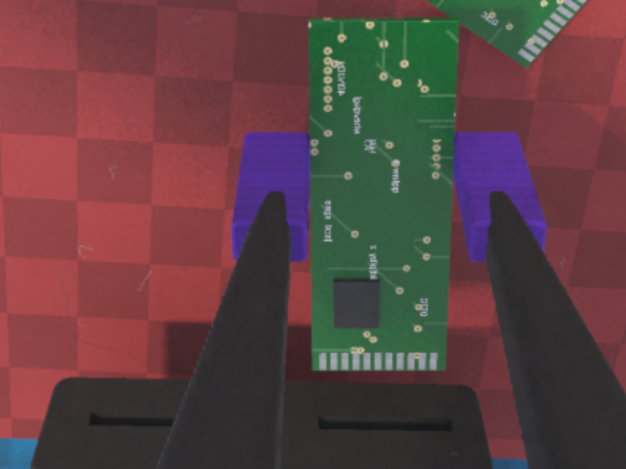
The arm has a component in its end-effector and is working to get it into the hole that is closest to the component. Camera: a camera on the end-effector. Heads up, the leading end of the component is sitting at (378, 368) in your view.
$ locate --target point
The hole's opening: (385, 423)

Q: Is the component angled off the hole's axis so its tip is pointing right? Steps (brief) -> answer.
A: Tip at (378, 368)
50 mm back along its center line: (382, 119)
If it were straight, that would be at (401, 132)
The difference has a component of 21.2 px left
At about 6.06 px/mm, that's 21.2 / 6.06 = 3.5 mm
Its rear end leans asin(3.5 / 50) = 4° that way, so its tip points right
Answer: yes

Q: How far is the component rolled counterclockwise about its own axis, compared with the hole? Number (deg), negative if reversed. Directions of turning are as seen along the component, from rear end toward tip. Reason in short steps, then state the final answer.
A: Across its tip, its midline runs from (312, 368) to (444, 368)
Matched to the hole, that would run from (312, 370) to (444, 366)
So it's rolled about 2° clockwise
Answer: -2

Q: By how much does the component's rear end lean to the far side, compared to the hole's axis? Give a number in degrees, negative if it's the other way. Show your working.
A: If it were straight, the component would be seen about 45° from end-on
It's seen about 50° from end-on
Its rear end leans 50 - 45 = 5° to the far side, so its tip points to the near side
Answer: 5

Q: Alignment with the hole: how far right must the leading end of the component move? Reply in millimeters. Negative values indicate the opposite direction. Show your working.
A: Tip at (378, 368), hole at (385, 423)
Gap along the axis ≈ 15.7 mm
Pushed straight in, it lands at (372, 432)
Its miss has a component of 12.4 px left
Scale that way ≈ 5.3 px/mm
Offset = 12.4 / 5.3 = 2.3 mm
Answer: 2.3

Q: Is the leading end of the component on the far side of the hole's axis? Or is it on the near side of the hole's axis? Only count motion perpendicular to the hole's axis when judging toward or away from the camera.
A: near side

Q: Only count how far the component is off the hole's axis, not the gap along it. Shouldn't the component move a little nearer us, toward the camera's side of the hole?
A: No

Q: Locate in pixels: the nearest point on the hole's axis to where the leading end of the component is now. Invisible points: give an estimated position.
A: (392, 359)
